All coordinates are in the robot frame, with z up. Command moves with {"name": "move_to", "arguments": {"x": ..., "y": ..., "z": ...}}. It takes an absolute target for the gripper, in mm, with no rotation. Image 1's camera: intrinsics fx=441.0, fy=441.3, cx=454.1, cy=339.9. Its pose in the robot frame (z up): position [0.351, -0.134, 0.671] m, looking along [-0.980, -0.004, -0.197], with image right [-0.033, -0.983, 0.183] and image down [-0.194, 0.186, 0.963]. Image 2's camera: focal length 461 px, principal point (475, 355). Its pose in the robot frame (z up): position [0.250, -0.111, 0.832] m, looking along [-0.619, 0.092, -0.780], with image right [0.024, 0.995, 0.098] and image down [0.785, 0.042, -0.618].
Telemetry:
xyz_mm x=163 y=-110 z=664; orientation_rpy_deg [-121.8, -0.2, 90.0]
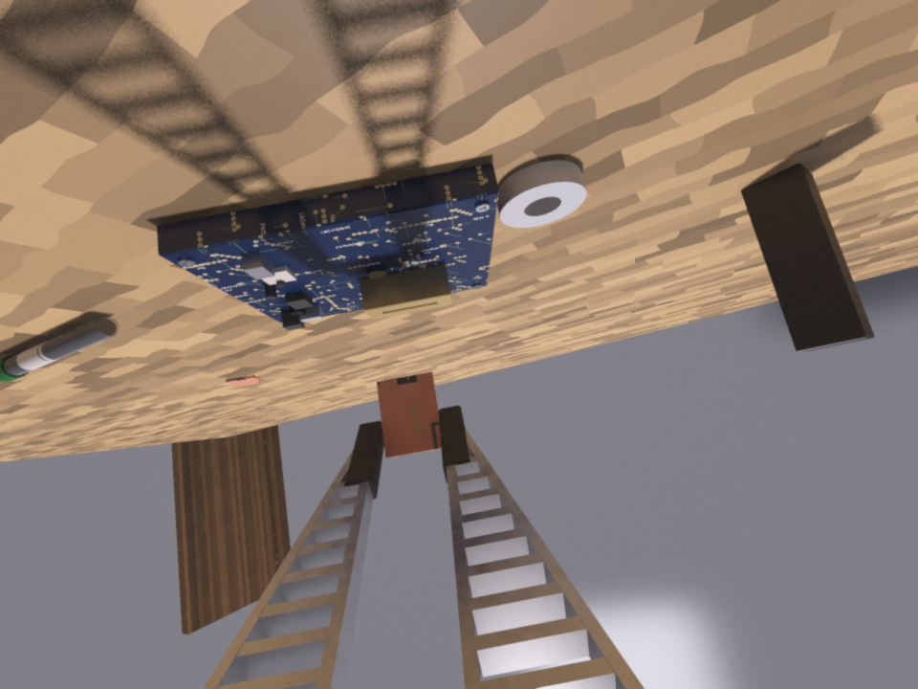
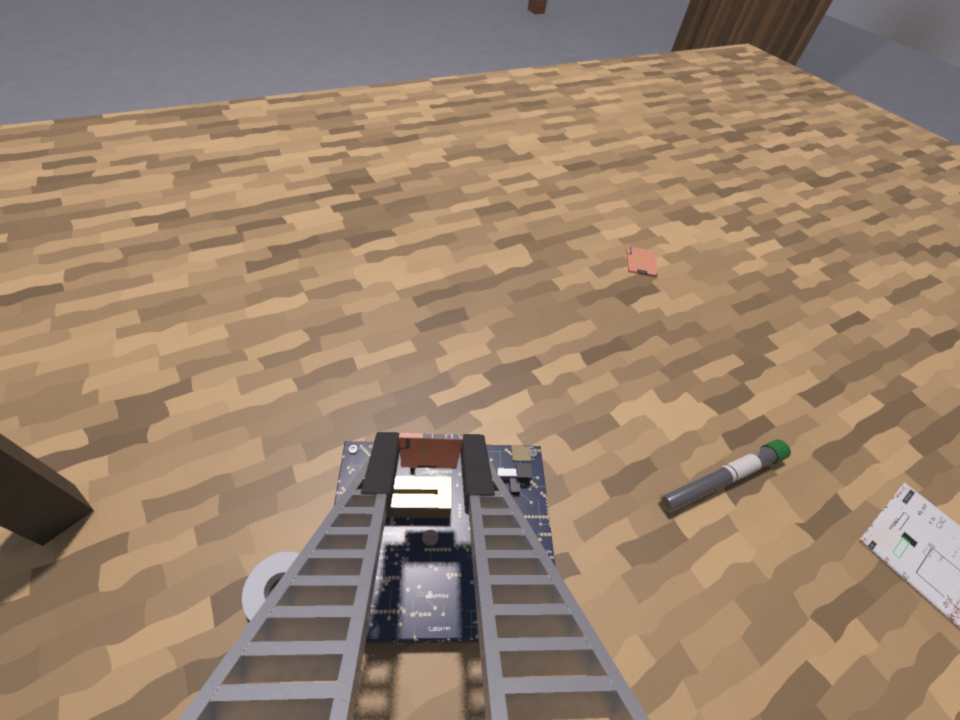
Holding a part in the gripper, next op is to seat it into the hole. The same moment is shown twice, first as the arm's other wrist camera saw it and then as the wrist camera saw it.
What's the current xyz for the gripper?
x=163 y=-110 z=664
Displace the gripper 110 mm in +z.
{"name": "move_to", "arguments": {"x": 163, "y": -110, "z": 774}}
